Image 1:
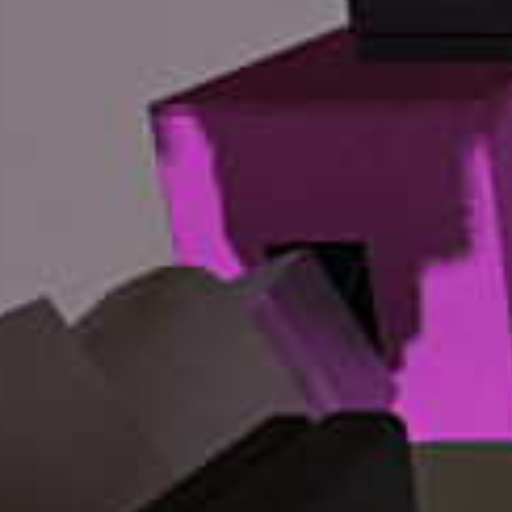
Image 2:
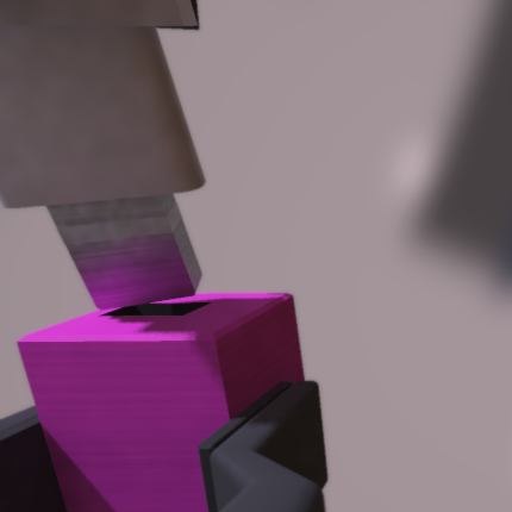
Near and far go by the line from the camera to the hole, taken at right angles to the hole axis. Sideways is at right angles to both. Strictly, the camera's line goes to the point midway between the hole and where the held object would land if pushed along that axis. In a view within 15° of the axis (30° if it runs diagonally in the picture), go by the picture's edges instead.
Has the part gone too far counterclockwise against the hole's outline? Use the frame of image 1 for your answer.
Yes
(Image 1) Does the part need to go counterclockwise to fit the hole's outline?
No
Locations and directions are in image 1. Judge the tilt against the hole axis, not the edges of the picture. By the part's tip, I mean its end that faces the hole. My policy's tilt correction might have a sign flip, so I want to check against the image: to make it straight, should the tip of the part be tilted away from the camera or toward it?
The tip should be tilted toward the camera.
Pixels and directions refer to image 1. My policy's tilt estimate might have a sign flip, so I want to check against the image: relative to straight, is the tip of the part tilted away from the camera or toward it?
The tip is tilted away from the camera.
